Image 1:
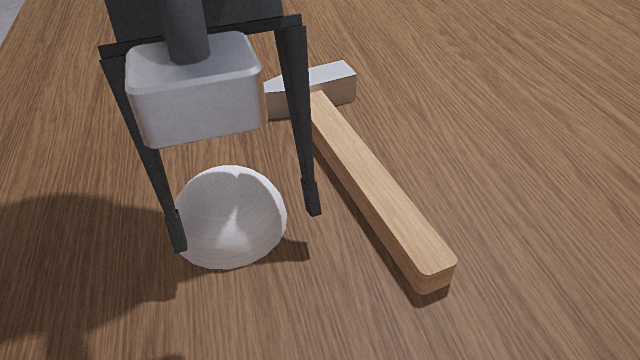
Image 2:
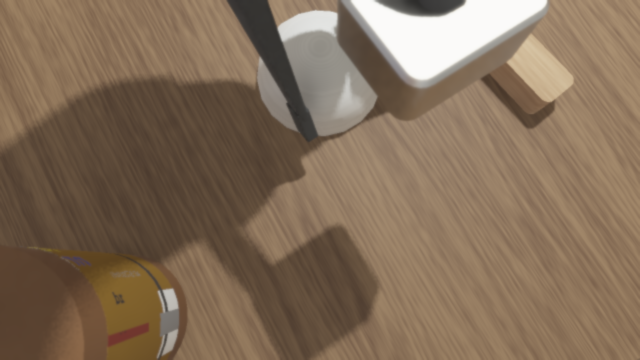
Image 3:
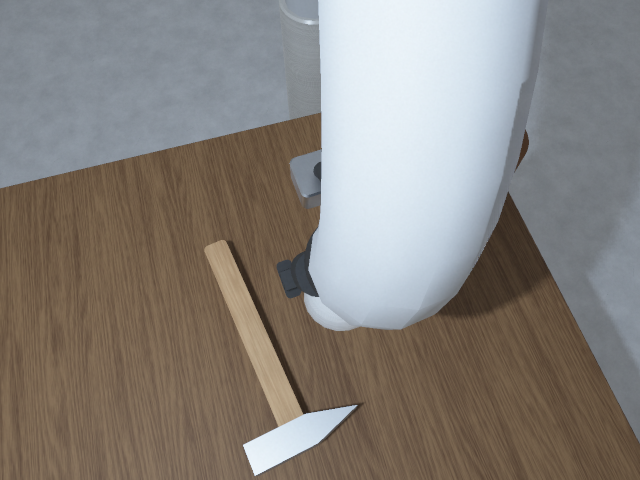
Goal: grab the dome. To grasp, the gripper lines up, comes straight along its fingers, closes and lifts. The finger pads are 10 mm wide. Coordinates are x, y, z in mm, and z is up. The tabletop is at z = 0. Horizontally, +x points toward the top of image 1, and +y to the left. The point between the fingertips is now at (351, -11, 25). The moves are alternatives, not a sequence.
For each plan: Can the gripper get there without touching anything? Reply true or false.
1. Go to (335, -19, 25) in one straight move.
true
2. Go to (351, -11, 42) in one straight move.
true
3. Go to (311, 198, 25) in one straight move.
false
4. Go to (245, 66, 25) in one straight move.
false
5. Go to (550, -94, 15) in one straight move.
false
